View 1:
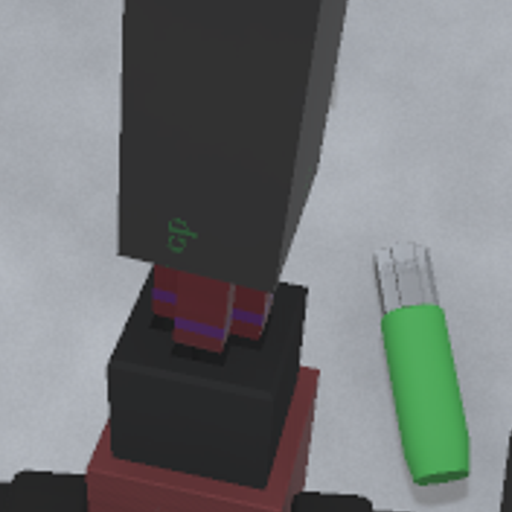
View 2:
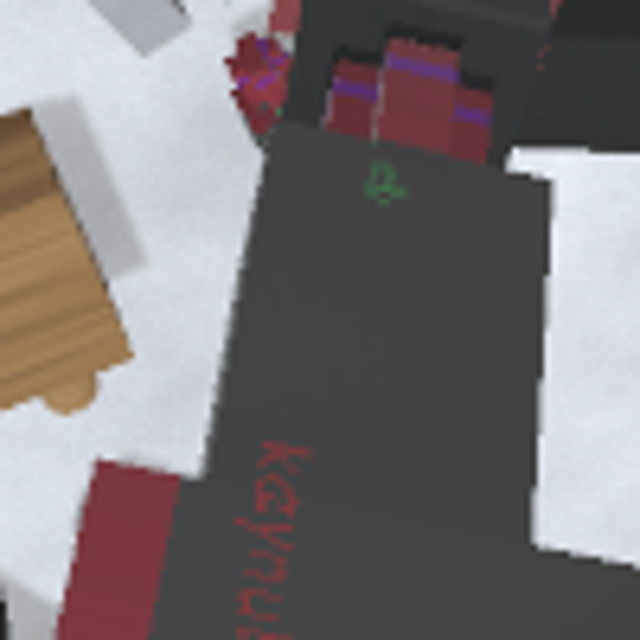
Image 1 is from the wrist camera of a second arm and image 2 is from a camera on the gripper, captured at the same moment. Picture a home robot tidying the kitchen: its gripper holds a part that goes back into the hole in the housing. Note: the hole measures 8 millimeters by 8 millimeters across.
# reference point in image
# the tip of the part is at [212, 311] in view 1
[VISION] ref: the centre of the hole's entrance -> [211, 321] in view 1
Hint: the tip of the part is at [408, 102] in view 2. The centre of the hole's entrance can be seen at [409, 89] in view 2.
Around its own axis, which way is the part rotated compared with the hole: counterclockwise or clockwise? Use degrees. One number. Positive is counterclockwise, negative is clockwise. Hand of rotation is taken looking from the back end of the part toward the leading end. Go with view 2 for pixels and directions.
-1
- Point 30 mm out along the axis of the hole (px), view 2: [345, 579]
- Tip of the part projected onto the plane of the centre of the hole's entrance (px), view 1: [211, 321]
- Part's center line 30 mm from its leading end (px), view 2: [348, 573]
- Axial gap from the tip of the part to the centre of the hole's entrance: 1.0 mm
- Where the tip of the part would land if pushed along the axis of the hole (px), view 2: [410, 89]
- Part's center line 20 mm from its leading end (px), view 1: [239, 62]
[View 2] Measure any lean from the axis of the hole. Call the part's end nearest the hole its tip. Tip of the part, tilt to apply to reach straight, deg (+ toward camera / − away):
3°
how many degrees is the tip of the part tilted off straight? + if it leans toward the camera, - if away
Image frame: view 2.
-3°
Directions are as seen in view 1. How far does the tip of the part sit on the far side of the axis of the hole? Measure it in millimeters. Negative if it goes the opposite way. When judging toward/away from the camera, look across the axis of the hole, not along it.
0.0
